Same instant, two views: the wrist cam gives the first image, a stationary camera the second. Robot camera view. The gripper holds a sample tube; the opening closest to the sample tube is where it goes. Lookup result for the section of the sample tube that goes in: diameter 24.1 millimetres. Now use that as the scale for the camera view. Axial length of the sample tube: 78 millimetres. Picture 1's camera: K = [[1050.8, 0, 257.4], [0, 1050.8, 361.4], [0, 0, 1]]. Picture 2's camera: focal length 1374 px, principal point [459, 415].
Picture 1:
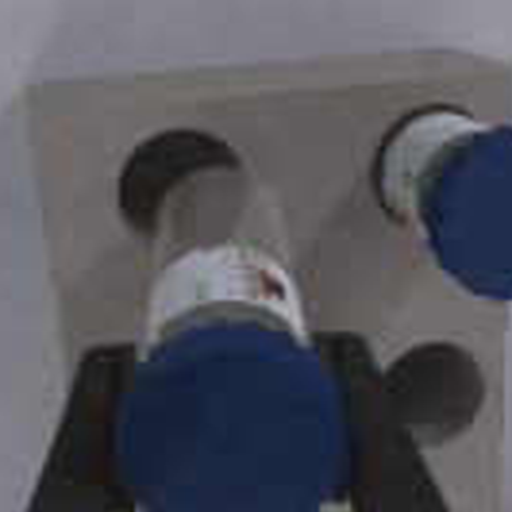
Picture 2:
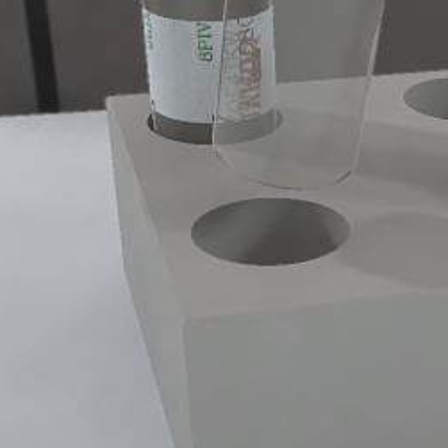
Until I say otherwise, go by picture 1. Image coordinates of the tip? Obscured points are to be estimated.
[219, 225]

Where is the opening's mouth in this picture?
[183, 195]

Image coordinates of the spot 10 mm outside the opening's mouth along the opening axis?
[190, 207]

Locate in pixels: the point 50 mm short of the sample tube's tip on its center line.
[226, 349]

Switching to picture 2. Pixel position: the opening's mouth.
[271, 230]

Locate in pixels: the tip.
[284, 154]

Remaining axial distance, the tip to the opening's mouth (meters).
0.0110 m

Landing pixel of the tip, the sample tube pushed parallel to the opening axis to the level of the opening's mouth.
[286, 215]

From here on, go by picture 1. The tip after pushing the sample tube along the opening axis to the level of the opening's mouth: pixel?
[209, 211]

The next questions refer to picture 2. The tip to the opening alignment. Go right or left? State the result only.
left

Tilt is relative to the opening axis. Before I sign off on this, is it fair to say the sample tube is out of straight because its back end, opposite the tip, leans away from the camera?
No

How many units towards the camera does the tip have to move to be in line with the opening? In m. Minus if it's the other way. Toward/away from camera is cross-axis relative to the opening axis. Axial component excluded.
0.0057

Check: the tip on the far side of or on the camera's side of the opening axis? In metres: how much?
far side, 0.0057 m

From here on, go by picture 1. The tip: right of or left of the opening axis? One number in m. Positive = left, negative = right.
-0.0053

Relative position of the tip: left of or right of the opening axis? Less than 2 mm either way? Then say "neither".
right

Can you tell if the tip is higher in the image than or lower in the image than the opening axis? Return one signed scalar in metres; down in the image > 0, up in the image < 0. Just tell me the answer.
0.0035

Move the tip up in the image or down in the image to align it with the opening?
up
